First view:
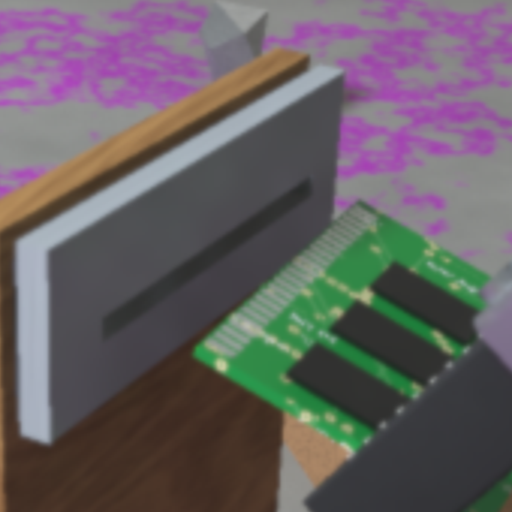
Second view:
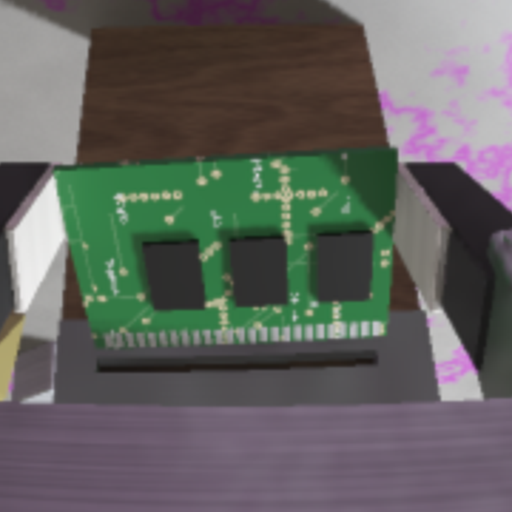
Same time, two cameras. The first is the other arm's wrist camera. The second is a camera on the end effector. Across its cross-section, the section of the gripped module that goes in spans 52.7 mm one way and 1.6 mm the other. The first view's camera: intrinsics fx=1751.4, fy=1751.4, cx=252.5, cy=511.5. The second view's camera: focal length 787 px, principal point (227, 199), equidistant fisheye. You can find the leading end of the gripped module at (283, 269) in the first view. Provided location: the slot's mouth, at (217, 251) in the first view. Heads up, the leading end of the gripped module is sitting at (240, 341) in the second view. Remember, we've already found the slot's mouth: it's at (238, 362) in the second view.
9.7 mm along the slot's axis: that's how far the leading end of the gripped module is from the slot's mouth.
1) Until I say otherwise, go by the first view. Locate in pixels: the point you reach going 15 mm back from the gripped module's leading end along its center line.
(384, 330)
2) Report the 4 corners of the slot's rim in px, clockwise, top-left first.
(103, 317), (313, 174), (311, 196), (102, 342)
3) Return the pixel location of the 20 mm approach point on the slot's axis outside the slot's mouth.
(356, 289)
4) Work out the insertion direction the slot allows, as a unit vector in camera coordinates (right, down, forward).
[-0.88, -0.30, 0.38]
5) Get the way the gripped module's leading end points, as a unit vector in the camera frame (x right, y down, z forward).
[-0.84, -0.52, 0.12]
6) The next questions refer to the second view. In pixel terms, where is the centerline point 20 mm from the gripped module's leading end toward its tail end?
(232, 255)
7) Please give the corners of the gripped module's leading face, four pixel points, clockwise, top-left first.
(100, 343), (381, 330), (382, 336), (99, 349)
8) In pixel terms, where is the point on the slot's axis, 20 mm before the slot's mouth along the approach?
(240, 315)
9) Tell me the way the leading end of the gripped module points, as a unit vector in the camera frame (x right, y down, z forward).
[0.08, 0.82, 0.57]
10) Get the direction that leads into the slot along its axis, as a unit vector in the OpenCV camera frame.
[-0.01, 0.58, 0.81]
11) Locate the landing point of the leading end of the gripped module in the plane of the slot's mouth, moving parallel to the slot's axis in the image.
(238, 363)
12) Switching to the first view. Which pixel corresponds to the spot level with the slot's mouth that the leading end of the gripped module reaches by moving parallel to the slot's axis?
(216, 251)
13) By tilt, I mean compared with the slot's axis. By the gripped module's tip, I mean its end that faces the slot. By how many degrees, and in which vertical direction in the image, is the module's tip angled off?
15° up
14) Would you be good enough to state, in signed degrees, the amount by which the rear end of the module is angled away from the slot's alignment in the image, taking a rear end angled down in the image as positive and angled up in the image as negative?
+15°
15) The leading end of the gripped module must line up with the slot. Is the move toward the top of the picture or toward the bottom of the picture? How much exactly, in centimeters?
0.00 cm
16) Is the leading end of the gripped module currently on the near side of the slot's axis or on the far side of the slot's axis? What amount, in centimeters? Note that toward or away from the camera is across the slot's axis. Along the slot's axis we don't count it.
0.02 cm to the near side
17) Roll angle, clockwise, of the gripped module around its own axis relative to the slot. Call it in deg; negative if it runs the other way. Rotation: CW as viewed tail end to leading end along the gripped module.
2
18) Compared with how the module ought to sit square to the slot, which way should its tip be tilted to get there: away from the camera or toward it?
Away from the camera
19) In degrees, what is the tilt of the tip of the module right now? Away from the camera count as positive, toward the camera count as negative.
-13°
